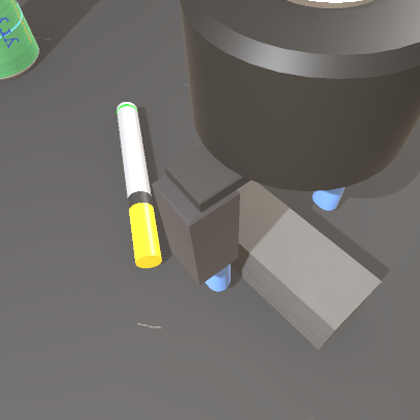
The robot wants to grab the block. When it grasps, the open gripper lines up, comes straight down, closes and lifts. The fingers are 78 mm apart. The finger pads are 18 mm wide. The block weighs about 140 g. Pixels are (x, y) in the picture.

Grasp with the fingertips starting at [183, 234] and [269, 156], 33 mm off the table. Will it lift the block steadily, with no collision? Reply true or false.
true
